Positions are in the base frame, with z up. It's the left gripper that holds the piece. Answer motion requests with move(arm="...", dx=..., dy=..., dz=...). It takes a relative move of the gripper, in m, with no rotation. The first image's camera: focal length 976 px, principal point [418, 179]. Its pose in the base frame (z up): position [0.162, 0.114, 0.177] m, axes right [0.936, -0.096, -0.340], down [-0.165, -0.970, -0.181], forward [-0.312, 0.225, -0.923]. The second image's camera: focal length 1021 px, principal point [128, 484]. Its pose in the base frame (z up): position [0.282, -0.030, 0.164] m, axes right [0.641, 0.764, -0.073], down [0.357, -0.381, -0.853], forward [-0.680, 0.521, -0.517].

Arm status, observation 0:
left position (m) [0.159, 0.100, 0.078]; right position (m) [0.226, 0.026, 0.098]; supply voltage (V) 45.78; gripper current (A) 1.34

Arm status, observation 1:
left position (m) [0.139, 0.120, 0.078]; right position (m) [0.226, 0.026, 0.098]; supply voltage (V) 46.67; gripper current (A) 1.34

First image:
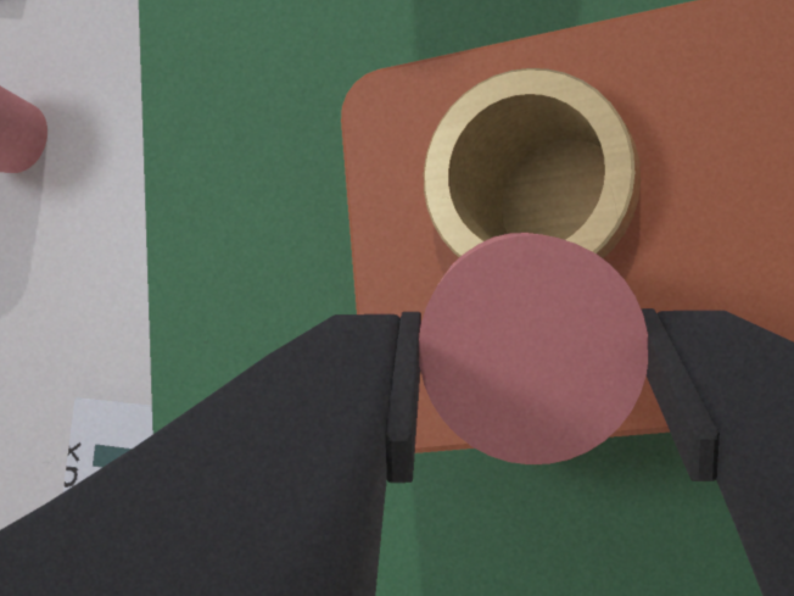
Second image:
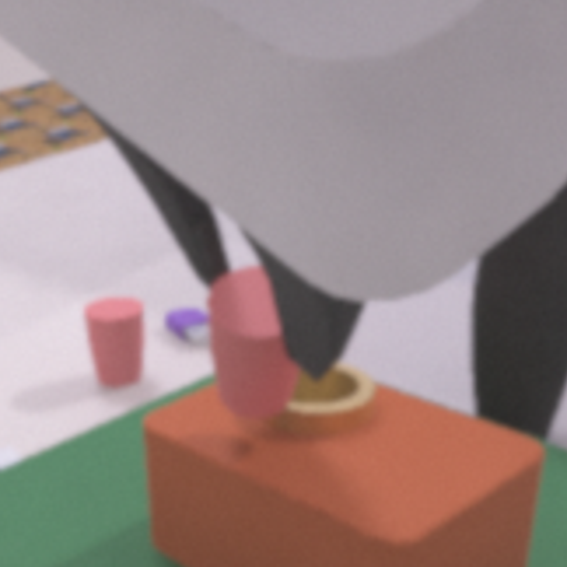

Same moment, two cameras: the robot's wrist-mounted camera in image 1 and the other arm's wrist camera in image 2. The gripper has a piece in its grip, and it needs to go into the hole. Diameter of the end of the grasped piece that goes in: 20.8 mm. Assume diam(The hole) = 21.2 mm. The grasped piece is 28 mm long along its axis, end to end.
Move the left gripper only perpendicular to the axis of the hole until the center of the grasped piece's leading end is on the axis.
move(arm="left", dx=0.002, dy=0.018, dz=0.000)

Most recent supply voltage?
46.67 V

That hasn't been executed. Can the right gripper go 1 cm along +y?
move(arm="right", dx=0.000, dy=0.010, dz=0.000)
